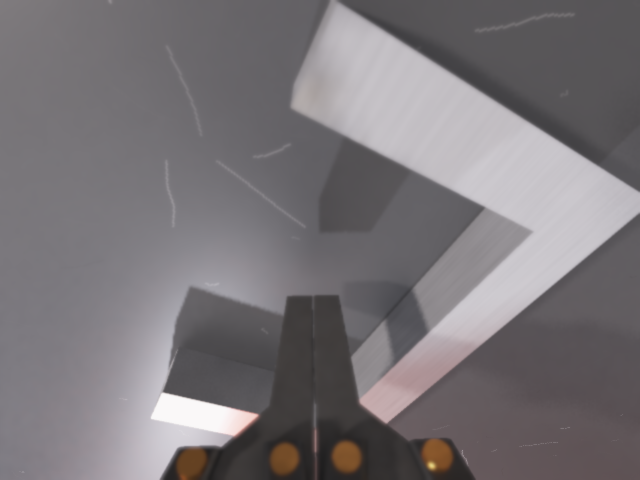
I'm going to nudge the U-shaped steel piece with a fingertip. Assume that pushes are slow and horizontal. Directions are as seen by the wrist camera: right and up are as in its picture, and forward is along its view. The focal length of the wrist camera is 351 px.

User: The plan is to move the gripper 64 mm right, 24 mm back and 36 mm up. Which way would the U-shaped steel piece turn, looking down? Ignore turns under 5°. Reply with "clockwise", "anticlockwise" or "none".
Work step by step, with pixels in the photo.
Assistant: The push goes from (313, 309) to (624, 153).
In the photo, it goes mostly right.
The center of mass is at (373, 322). Projected to the push's height, it's at (375, 333).
The push's line passes above the center of mass.
Pushing right, above the center of mass, turns it clockwise.
Answer: clockwise
